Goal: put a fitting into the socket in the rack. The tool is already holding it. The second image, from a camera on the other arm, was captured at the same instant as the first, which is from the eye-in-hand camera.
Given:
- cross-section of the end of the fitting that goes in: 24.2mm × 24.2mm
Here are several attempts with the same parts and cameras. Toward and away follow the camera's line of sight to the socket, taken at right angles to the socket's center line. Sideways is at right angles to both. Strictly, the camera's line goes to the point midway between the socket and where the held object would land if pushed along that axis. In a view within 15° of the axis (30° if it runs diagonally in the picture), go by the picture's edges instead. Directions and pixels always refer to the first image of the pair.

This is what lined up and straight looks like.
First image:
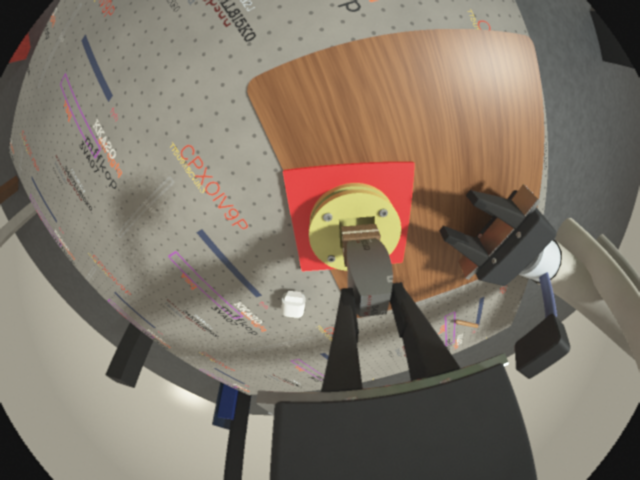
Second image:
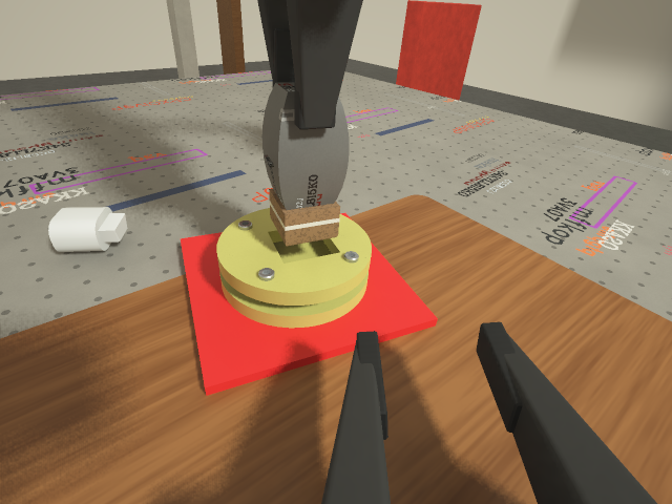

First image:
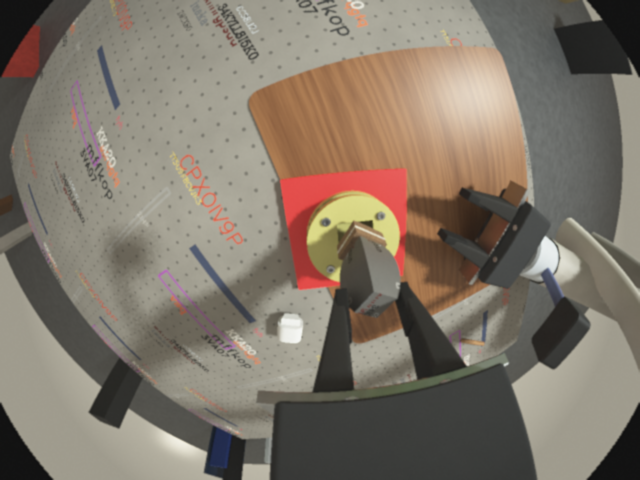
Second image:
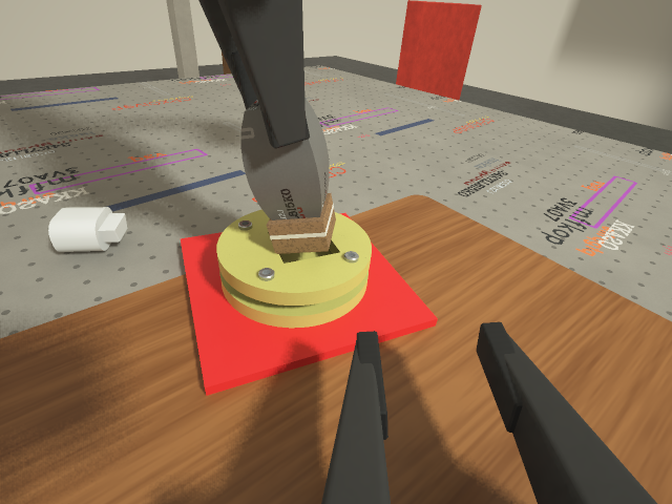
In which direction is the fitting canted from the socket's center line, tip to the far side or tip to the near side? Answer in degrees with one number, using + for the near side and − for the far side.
9
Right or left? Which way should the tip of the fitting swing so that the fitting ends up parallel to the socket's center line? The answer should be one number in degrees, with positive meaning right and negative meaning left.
-9
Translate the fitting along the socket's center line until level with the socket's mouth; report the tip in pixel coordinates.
(358, 236)
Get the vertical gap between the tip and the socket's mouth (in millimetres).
3
